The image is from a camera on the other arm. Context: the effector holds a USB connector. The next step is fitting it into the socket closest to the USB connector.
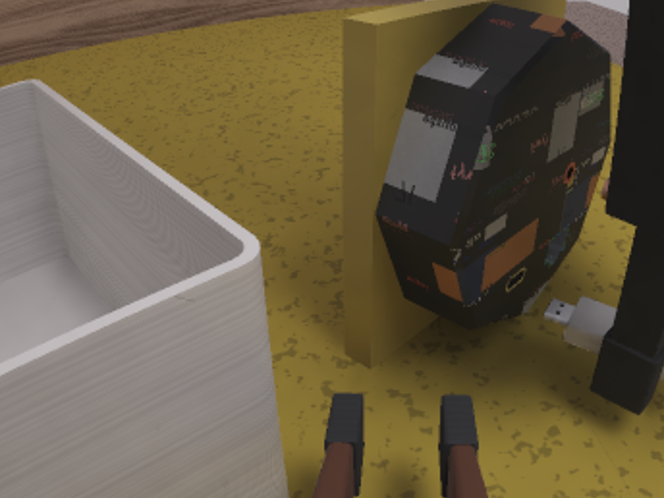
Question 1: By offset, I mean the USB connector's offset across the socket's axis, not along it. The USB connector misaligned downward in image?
Yes
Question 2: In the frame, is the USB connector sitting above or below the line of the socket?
Below
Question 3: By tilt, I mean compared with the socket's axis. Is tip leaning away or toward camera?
toward
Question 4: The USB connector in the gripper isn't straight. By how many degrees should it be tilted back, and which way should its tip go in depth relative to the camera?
9.5°, tip away from the camera
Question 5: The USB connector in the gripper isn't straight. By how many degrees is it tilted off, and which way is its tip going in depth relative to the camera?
9.5°, tip toward the camera
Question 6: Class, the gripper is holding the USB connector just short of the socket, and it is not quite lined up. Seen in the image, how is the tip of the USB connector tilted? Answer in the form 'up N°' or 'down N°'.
down 3.5°
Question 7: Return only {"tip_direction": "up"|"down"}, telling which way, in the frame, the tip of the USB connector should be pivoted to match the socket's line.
{"tip_direction": "up"}
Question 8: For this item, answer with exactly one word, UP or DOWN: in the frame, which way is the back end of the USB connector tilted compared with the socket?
UP
